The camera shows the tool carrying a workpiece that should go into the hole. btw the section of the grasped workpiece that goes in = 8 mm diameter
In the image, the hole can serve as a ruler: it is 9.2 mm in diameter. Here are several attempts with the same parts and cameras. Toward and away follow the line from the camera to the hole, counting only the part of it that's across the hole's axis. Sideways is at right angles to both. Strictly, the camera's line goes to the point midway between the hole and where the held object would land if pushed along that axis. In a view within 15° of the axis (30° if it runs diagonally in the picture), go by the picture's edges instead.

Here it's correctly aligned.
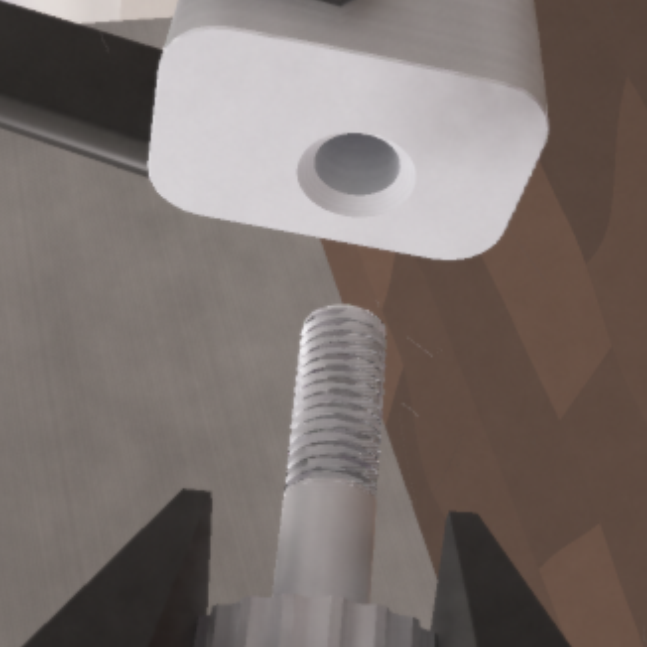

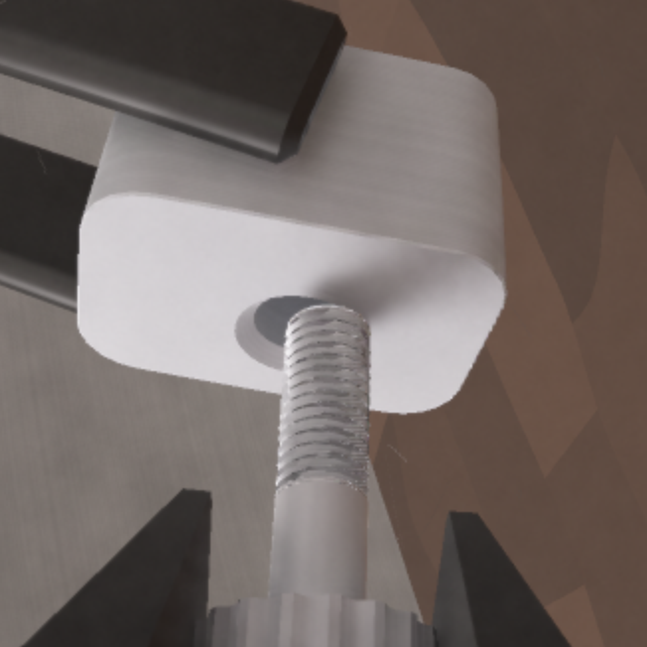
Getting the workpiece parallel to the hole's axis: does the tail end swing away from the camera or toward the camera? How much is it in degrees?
away, 1 degree

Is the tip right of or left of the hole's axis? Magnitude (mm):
right, 2.8 mm

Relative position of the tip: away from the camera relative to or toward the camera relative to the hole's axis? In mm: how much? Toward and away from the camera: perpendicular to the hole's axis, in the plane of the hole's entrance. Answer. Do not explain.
toward, 4.5 mm

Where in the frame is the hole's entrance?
[298, 336]

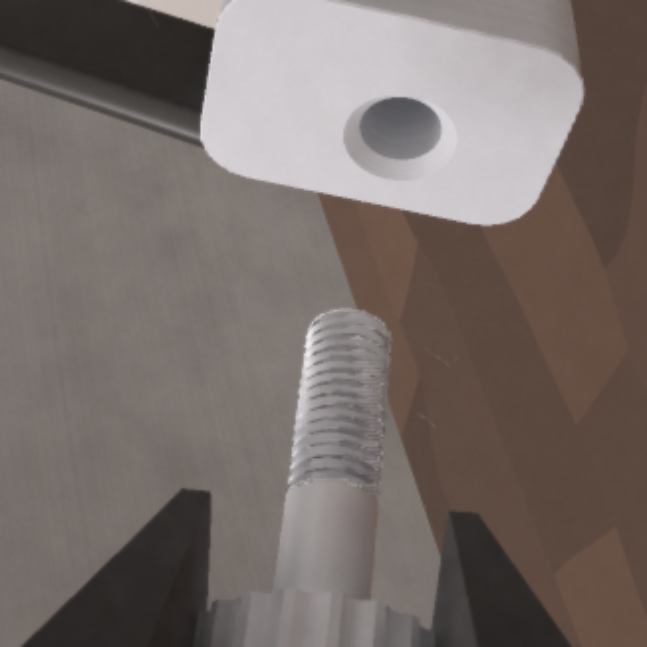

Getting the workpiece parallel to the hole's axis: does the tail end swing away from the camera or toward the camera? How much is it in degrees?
0 degrees

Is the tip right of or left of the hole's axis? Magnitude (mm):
left, 3.5 mm

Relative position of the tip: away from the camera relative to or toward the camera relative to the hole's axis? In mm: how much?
away, 0.6 mm

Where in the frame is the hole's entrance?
[400, 139]

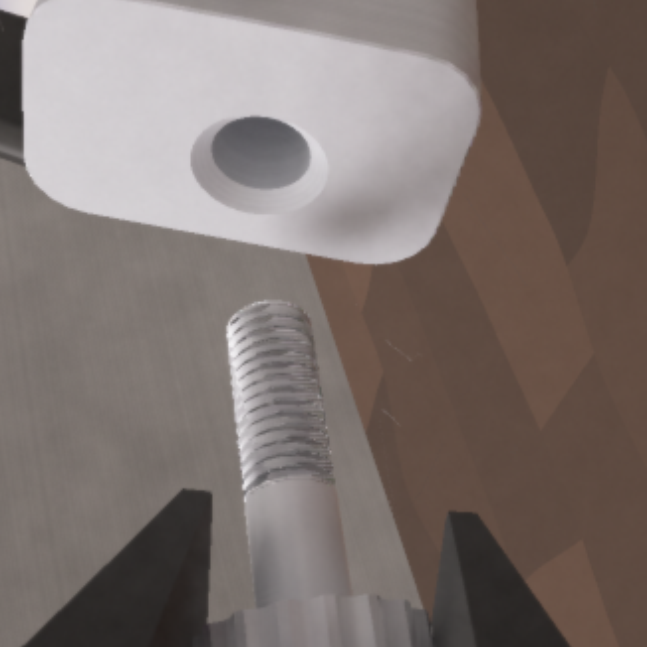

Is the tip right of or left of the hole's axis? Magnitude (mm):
right, 3.0 mm

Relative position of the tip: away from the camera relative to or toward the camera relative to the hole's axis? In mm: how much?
away, 11.0 mm

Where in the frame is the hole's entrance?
[259, 166]

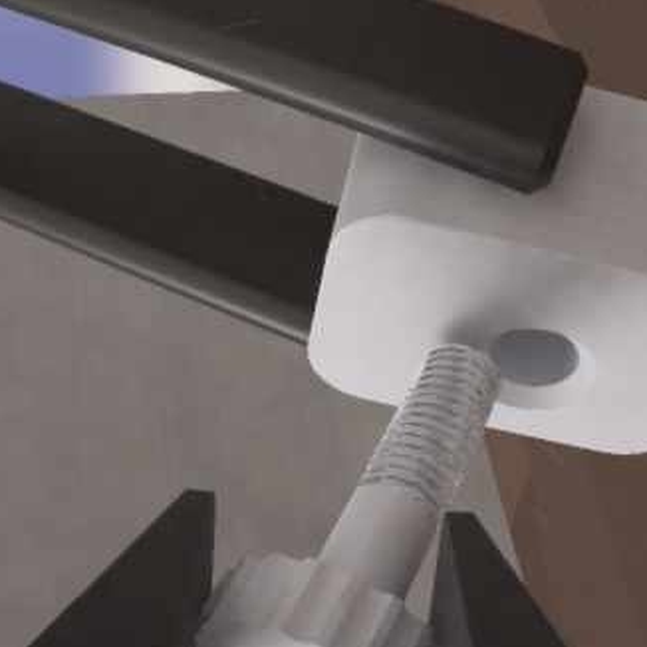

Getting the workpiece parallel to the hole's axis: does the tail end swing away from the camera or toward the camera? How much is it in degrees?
away, 7 degrees

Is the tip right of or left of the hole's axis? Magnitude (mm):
left, 6.6 mm

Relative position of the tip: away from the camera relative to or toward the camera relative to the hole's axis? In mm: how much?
toward, 2.2 mm

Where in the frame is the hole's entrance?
[532, 371]

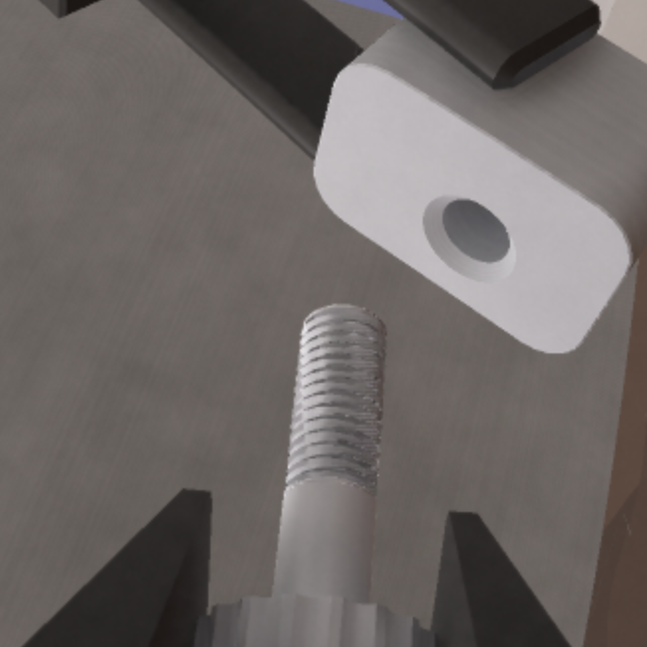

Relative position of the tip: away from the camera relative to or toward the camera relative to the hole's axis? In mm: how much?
toward, 12.3 mm

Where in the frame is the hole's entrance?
[468, 239]

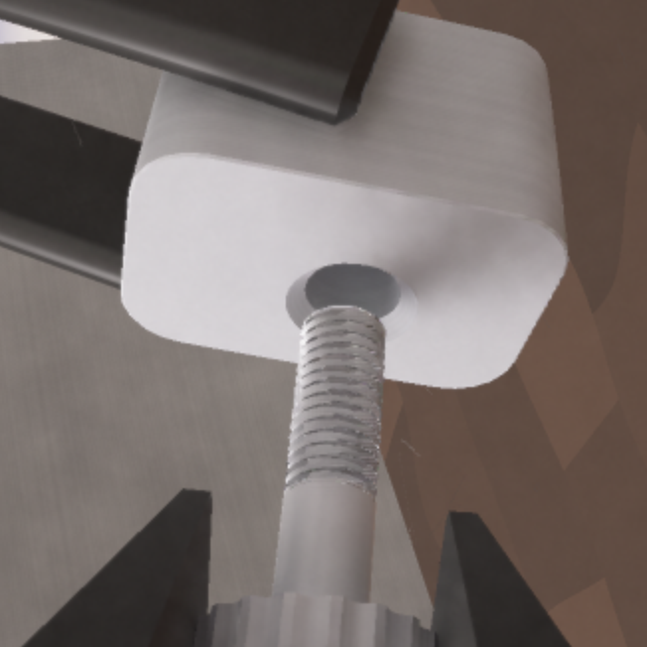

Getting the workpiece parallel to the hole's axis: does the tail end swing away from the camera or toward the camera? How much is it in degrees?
0 degrees

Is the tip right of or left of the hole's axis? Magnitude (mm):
left, 0.6 mm

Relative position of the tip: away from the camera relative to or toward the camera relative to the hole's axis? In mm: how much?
0.0 mm

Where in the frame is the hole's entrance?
[351, 307]
